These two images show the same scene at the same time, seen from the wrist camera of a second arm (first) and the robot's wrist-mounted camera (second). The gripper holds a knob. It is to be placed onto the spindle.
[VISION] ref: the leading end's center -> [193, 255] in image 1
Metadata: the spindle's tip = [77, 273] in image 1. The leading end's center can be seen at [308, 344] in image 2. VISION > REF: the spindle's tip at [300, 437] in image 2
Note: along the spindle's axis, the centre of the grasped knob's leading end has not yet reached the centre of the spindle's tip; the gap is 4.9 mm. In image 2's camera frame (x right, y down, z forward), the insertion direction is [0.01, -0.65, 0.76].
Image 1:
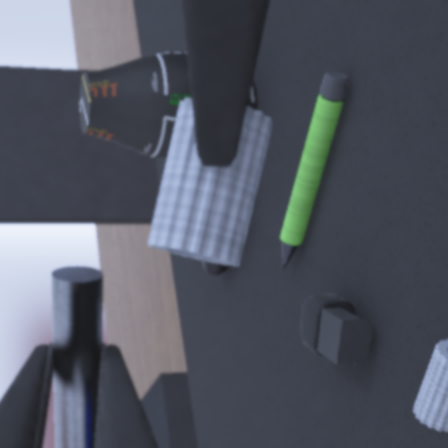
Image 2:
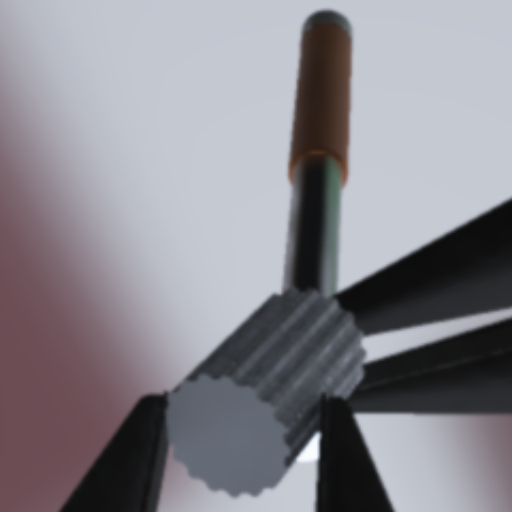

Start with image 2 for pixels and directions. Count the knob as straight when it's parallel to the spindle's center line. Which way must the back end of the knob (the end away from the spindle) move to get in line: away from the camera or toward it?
Away from the camera

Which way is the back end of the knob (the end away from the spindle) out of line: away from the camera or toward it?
Toward it

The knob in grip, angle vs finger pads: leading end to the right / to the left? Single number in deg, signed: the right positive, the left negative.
20

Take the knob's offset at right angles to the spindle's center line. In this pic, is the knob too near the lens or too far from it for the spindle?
Too near

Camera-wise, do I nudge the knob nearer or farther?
farther

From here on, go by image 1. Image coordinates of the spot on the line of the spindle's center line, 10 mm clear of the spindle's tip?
[76, 215]

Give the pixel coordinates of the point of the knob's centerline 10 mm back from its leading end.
[207, 195]

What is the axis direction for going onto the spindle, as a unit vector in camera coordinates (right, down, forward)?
[-0.03, 0.91, 0.41]

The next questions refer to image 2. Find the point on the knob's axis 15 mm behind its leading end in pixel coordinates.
[257, 401]

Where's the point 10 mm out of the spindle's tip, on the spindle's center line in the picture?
[296, 488]

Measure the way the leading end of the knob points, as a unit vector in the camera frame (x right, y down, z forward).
[0.36, -0.48, 0.81]

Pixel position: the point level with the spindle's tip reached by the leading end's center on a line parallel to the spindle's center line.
[310, 321]

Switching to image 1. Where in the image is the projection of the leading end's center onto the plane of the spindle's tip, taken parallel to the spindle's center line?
[191, 283]

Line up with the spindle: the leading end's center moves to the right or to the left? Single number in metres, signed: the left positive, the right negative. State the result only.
0.0193

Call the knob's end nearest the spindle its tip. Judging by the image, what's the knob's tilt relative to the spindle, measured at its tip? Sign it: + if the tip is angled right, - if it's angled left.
-12°

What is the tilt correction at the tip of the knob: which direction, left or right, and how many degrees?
Right, 12°
